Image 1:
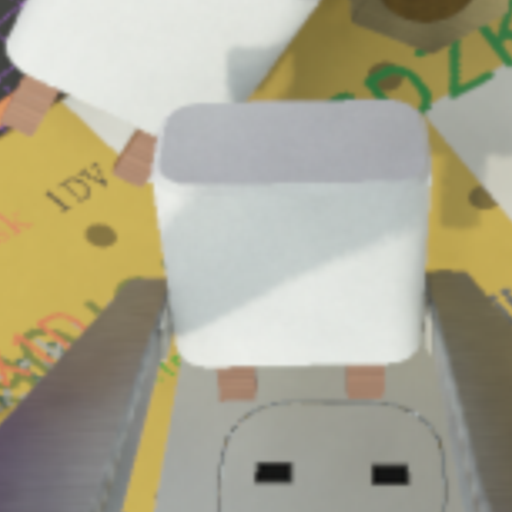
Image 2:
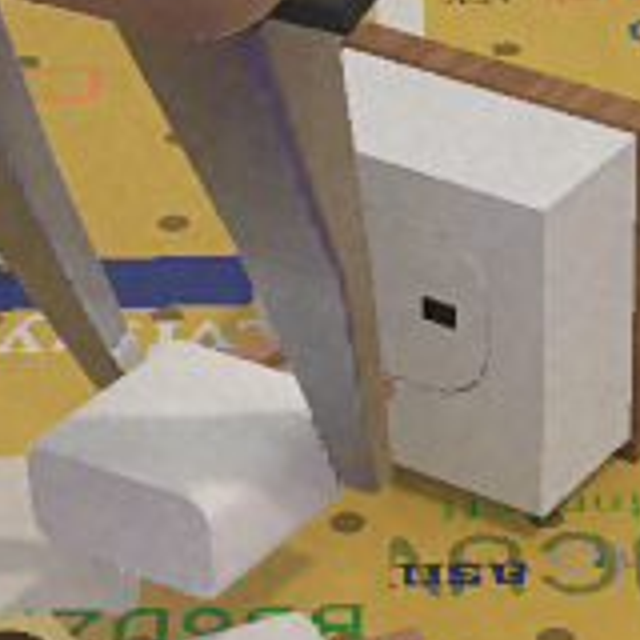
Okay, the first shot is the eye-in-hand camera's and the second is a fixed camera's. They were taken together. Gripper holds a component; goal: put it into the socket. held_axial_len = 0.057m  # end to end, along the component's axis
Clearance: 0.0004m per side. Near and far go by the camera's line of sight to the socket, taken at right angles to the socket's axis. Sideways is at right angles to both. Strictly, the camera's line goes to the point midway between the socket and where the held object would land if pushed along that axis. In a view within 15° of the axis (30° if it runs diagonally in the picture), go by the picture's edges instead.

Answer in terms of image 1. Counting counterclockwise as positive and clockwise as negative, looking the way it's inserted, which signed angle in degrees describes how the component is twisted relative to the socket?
3°
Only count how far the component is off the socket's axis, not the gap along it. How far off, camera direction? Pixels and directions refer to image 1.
1.2 mm too close to the camera.
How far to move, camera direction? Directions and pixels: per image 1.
1.2 mm away from the camera.
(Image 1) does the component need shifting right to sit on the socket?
yes
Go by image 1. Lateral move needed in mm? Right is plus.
4.9 mm
